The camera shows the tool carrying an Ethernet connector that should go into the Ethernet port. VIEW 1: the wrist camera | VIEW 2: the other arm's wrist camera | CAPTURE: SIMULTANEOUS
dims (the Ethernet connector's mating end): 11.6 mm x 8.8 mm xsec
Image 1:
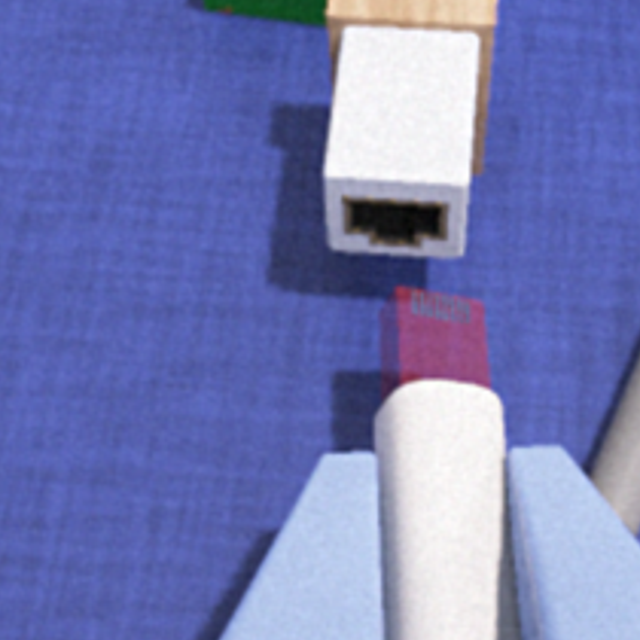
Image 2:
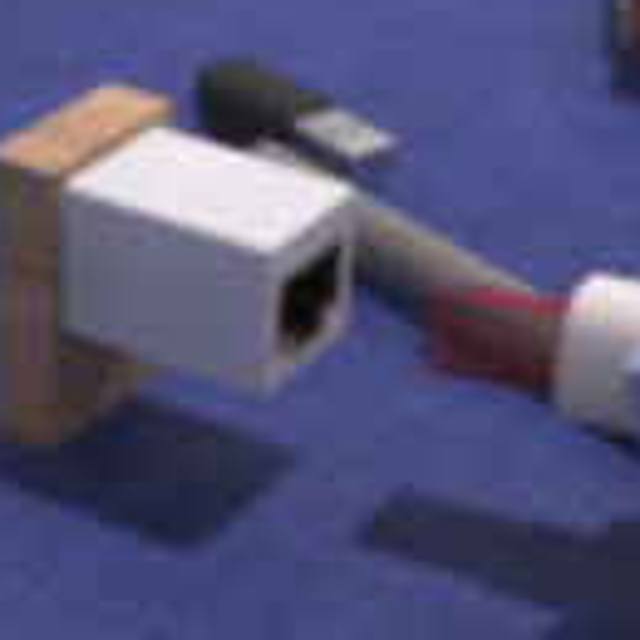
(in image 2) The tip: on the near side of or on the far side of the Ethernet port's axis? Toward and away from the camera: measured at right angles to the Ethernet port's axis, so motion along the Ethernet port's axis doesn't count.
Far side
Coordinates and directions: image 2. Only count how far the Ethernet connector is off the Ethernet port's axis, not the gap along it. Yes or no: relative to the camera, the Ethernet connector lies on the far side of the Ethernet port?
Yes
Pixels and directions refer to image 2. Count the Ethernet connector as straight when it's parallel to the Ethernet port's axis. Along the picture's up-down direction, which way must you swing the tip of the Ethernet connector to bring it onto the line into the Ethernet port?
Upward
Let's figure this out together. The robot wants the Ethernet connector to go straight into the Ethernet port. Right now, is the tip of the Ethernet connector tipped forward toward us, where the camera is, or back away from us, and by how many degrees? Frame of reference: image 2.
Forward toward us, 5 degrees.
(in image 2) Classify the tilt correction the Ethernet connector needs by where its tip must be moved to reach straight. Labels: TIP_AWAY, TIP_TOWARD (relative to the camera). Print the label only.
TIP_AWAY
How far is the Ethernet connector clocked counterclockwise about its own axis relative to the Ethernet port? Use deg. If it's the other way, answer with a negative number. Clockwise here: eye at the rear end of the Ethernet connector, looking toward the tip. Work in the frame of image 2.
-20
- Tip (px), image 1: [430, 306]
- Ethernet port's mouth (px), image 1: [395, 218]
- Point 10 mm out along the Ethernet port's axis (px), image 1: [388, 283]
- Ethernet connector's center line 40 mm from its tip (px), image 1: [449, 608]
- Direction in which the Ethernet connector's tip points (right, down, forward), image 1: [-0.02, -0.82, 0.57]
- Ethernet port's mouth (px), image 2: [309, 292]
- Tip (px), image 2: [438, 314]
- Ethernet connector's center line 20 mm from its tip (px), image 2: [623, 355]
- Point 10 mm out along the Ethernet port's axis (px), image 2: [394, 320]
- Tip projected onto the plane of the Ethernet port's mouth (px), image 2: [334, 281]
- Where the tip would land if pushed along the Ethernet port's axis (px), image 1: [436, 225]
